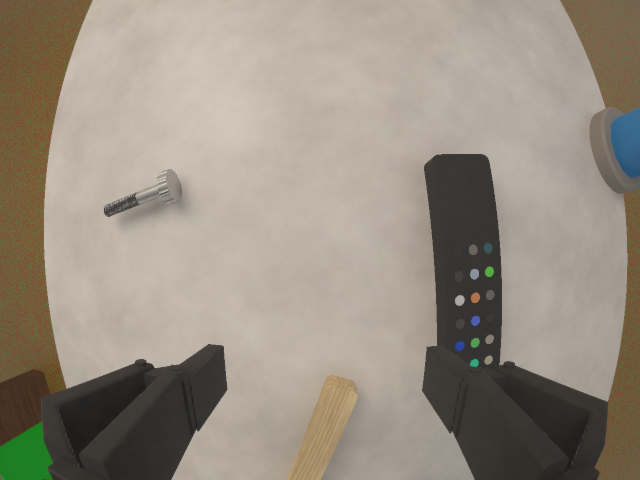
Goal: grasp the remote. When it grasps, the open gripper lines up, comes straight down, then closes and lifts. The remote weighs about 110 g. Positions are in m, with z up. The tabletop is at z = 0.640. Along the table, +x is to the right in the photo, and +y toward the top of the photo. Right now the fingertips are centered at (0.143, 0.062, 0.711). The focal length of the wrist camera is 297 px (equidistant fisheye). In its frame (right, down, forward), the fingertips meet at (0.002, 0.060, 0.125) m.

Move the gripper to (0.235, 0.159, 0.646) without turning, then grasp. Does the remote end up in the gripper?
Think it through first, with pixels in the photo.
Open fingertips: (394, 186) and (510, 192)
Their height above the table: 0.006 m
Way in: clear.
The fingers overlap it by 0.012 m from their tips.
Width at the pads: 0.046 m
Once gripped, the pads press on it about 5° from head-on.
Weight: about 110 g
Center of mass: (468, 278), 0.062 m horizontally from the middle of where it's gripped
The pads can hold that.
Answer: Yes
